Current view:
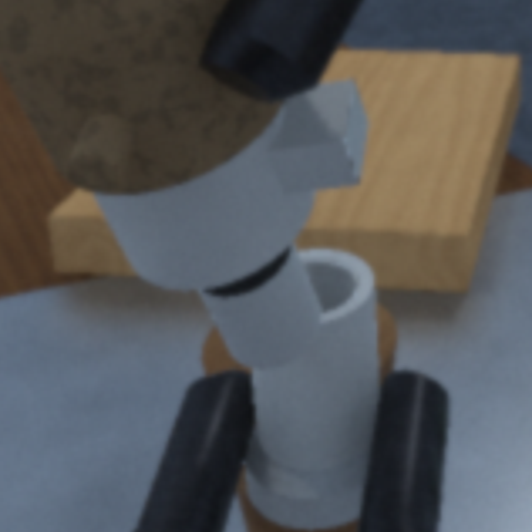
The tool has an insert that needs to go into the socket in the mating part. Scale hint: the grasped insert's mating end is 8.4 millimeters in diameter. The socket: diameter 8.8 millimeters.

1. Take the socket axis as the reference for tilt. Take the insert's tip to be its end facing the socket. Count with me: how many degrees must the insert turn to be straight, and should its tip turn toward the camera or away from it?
14 degrees, toward the camera.

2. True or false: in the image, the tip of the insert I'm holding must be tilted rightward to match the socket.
False

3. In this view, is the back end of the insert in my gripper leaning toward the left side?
Yes

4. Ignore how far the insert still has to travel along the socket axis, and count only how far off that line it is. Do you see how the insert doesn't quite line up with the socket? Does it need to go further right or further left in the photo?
It needs to go further right.

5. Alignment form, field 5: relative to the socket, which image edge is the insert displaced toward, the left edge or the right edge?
Left edge

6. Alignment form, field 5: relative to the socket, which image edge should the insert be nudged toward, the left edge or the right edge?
Right edge

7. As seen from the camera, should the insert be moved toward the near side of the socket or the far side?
far

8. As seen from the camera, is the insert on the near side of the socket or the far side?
near

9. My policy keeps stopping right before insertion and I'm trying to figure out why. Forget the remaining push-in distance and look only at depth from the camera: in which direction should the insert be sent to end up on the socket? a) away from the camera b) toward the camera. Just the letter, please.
a
